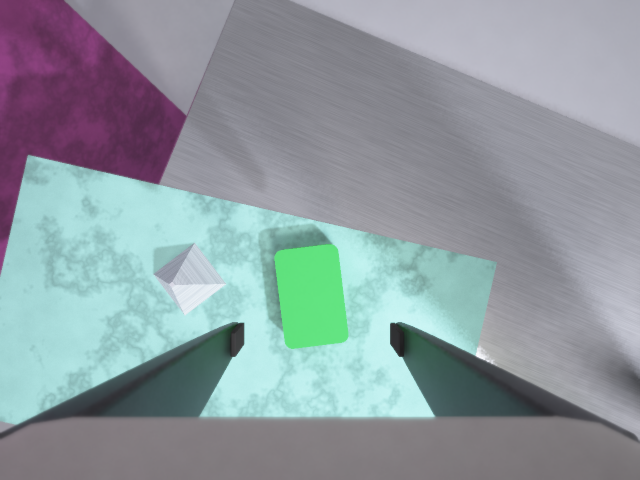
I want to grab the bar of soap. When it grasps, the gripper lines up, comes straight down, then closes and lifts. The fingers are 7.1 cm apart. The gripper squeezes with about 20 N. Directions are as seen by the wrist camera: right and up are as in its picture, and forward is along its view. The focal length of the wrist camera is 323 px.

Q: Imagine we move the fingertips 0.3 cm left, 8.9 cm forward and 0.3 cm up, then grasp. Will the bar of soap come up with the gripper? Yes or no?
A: No

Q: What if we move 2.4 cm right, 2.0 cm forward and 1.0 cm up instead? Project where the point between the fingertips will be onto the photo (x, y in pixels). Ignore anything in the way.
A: [361, 304]

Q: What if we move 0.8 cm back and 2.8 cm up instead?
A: [317, 278]
